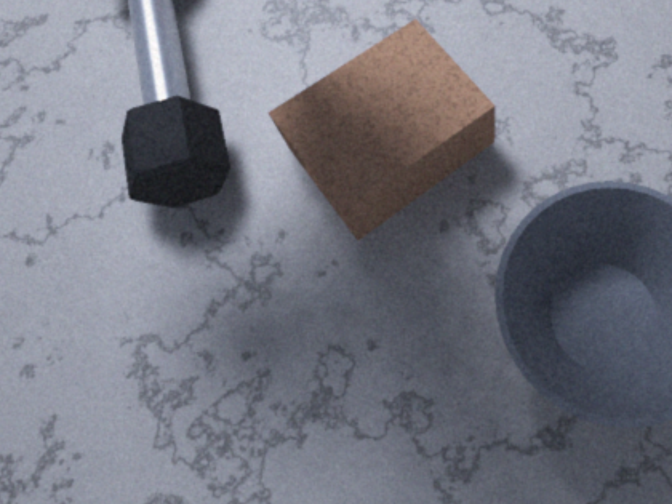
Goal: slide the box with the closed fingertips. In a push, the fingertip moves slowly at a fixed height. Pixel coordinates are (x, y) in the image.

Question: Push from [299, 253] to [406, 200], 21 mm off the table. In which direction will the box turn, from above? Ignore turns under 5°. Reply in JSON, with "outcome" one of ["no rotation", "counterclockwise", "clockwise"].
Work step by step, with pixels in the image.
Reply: In the image, it goes mostly right.
The center of mass is at [387, 128].
The push's line passes below the center of mass.
Pushing right, below the center of mass, turns it counterclockwise.
Answer: {"outcome": "counterclockwise"}
